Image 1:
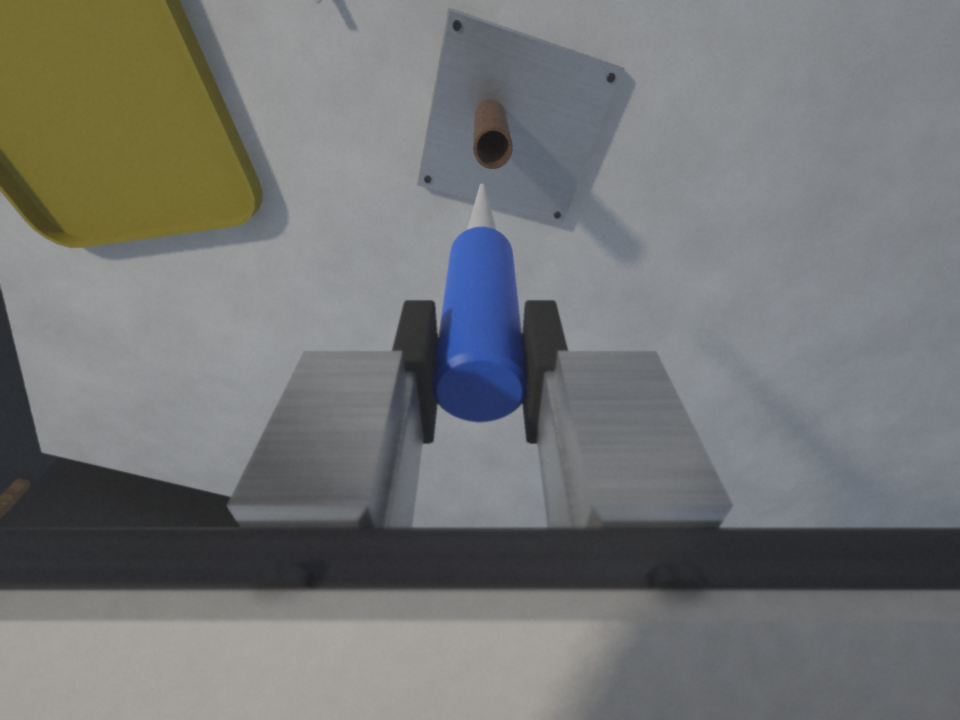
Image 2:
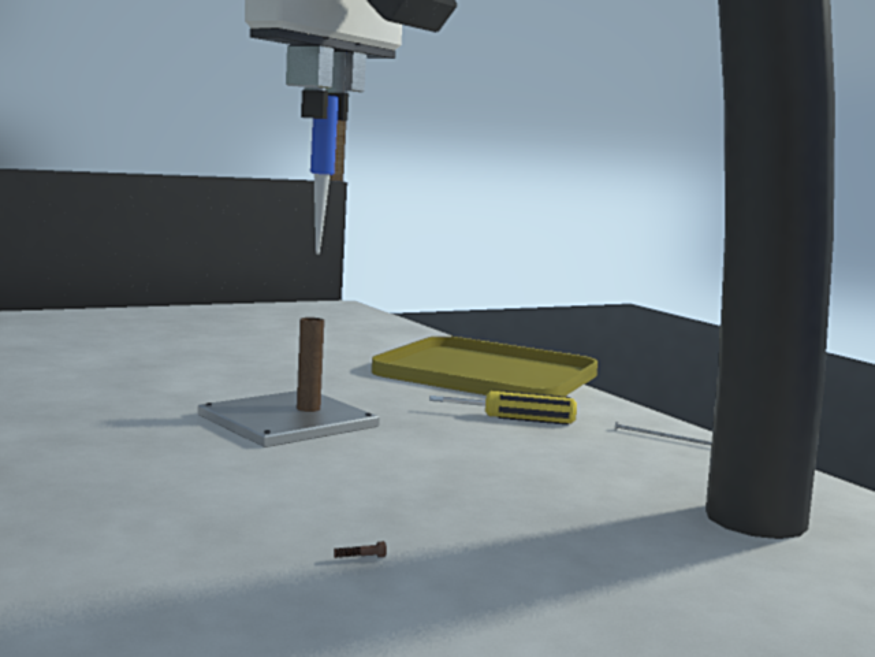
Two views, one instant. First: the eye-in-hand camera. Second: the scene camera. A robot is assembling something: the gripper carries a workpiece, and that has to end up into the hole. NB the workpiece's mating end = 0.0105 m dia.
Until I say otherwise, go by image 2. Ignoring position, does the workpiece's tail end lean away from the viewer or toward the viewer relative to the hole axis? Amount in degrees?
0°
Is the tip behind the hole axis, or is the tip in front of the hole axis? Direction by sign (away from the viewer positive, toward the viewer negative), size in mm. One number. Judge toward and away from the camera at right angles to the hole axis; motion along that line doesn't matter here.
5
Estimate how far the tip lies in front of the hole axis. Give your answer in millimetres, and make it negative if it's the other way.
-5
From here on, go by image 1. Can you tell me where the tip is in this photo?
(482, 186)
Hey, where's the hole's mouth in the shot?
(492, 148)
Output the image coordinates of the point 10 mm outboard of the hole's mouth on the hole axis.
(493, 155)
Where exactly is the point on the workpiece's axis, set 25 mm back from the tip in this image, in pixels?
(482, 213)
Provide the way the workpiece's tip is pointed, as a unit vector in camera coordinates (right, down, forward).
[0.01, -0.63, 0.77]
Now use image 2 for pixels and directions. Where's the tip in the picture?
(317, 253)
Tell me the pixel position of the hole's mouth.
(312, 319)
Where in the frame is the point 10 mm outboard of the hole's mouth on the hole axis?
(312, 304)
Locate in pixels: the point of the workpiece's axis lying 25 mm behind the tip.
(319, 216)
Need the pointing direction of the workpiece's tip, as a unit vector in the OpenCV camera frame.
[-0.07, 0.98, 0.16]
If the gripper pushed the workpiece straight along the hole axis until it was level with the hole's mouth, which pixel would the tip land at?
(315, 318)
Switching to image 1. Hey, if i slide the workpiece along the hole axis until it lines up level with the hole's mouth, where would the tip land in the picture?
(482, 152)
